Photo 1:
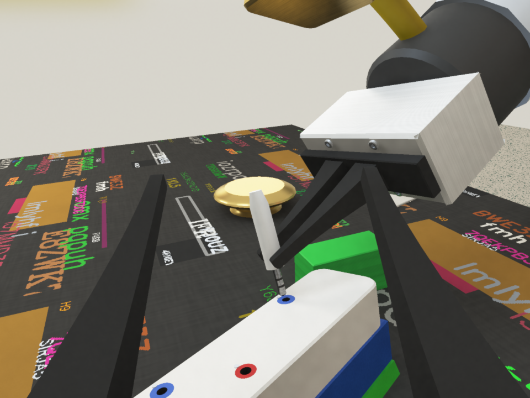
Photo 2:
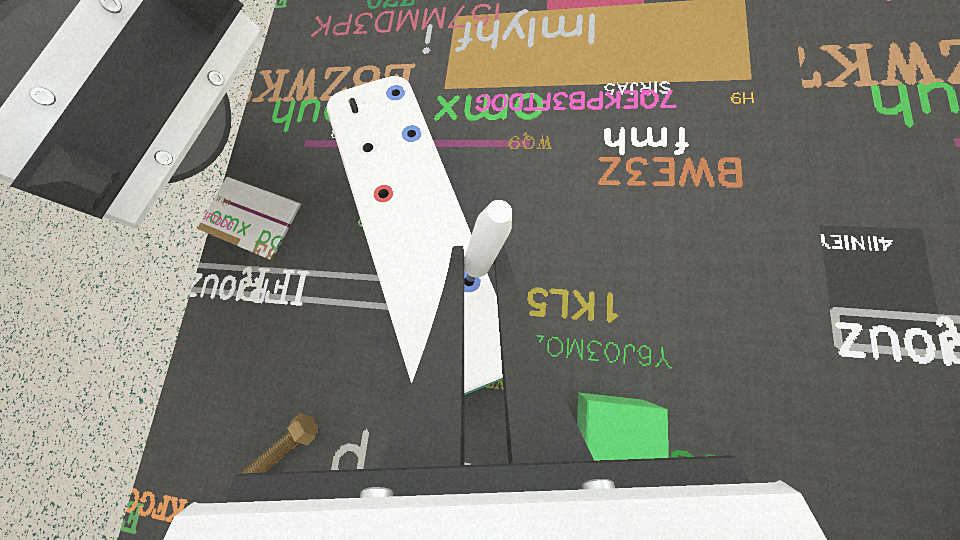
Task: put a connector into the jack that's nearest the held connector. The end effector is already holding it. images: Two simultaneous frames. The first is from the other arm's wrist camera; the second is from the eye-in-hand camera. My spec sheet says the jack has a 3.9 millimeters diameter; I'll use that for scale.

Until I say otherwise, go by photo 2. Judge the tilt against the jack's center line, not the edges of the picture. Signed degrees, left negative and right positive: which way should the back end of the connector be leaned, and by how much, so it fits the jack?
-10°
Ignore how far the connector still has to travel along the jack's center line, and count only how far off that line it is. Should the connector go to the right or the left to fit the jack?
It should go to the left.
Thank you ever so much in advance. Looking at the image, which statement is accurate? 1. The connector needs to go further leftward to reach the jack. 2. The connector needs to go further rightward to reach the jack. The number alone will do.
1
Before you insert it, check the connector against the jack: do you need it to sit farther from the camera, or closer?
Closer
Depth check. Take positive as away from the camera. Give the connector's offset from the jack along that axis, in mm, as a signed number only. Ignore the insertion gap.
+0.7
